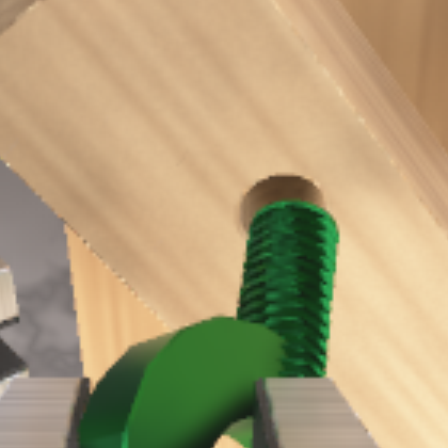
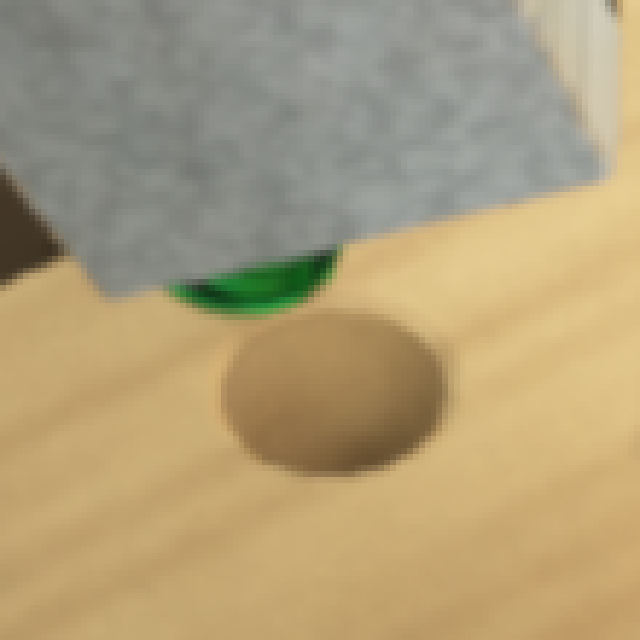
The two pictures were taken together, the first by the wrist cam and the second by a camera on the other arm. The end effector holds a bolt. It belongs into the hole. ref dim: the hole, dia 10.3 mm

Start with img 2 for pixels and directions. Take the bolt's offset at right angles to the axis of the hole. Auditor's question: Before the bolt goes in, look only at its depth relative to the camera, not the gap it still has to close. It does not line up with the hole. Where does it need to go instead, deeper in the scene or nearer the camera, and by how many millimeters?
Nearer the camera, 0.8 mm

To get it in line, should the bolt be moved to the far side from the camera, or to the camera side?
To the camera side, 0.8 mm.

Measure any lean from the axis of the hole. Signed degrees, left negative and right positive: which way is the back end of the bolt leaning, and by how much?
+15°

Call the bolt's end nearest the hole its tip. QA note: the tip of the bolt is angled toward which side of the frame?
Left

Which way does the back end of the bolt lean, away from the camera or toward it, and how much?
Toward the camera, 12 degrees.

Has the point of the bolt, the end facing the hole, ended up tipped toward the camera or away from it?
Away from it

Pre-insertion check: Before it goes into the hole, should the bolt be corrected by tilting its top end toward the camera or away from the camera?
Its top end should be tilted 12° away from the camera.

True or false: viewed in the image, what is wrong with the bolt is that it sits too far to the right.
False

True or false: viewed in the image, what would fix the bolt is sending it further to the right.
True
